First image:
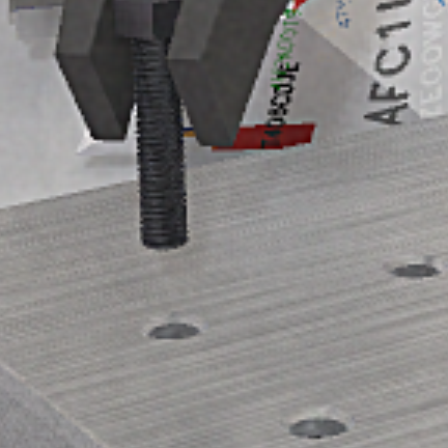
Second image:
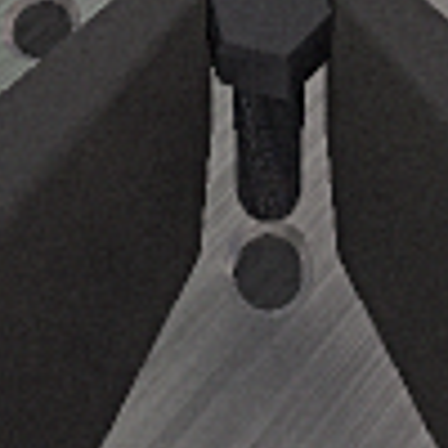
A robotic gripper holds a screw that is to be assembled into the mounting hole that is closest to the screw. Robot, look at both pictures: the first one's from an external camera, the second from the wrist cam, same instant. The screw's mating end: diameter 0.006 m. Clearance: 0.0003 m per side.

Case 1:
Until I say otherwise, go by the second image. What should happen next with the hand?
Shift the screw 2.1 mm nearer to the camera. Then push it straight in.
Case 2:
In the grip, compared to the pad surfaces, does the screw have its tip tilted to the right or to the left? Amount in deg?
0°
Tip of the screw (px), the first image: (164, 242)
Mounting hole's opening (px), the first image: (173, 326)
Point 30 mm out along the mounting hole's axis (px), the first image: (164, 95)
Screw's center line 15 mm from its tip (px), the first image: (159, 125)
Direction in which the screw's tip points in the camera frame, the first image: [0.02, 0.98, 0.21]
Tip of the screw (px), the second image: (268, 189)
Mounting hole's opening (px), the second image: (268, 267)
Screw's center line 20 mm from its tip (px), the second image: (268, 80)
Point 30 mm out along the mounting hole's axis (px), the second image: (268, 117)
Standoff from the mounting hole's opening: 11.8 mm
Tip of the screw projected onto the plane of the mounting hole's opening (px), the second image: (268, 243)
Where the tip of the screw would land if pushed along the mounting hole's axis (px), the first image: (168, 332)
